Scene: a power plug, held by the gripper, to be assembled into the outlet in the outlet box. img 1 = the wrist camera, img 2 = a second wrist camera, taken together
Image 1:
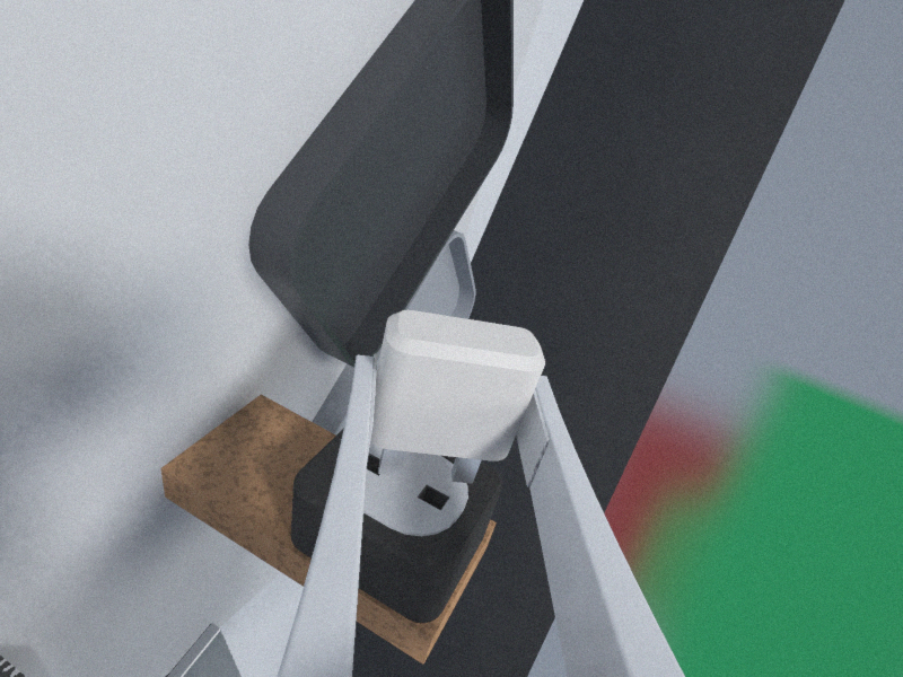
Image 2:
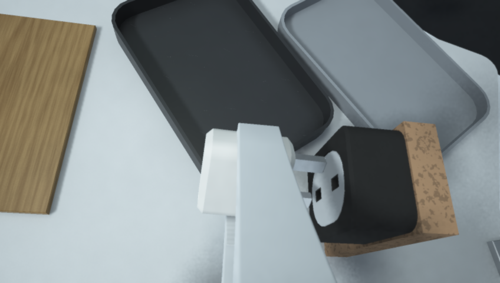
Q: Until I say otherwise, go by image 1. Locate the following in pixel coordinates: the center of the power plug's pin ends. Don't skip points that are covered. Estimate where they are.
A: (425, 474)
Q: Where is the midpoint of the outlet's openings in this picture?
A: (402, 480)
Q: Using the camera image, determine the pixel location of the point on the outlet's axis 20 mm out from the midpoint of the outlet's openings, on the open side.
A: (412, 434)
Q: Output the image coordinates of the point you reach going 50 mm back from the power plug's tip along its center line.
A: (466, 341)
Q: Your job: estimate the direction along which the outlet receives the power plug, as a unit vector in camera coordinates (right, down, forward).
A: [-0.19, 0.80, 0.57]
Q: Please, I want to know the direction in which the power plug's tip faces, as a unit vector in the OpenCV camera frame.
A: [-0.23, 0.80, 0.56]
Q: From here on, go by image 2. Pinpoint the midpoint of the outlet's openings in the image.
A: (326, 189)
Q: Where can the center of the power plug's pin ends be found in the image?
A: (316, 183)
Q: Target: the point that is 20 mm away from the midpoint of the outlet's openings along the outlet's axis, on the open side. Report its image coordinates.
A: (285, 186)
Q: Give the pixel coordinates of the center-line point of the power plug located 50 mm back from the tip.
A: (207, 172)
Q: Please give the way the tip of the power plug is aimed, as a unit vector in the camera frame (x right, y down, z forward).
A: [0.98, 0.12, 0.16]
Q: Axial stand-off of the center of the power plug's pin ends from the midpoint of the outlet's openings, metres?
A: 0.0069 m
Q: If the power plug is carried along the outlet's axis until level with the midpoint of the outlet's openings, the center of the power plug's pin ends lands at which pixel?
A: (331, 184)
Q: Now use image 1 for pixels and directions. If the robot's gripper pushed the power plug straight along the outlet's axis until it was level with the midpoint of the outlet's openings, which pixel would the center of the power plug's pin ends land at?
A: (422, 489)
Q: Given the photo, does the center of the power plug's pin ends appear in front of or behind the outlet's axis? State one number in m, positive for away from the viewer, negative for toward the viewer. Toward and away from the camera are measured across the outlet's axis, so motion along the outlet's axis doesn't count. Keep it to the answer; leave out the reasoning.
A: -0.0018
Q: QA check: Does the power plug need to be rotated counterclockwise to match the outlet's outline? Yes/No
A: No
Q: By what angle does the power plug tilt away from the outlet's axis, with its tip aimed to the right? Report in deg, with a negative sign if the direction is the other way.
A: -2
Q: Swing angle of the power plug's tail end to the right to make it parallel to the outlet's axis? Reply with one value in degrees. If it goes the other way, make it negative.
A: -2
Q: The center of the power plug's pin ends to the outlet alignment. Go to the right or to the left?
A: Left
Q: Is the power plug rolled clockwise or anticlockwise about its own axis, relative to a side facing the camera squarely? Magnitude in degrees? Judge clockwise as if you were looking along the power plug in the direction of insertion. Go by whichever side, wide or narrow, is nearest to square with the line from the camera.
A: Anticlockwise, 15°
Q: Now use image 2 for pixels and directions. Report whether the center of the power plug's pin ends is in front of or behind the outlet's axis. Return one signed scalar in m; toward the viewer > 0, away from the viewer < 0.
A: 0.0062
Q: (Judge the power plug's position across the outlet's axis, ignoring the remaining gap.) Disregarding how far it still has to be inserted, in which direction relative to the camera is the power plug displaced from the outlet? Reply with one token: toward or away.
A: toward
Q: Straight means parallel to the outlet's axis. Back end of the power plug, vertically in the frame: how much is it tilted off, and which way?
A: 2°, up
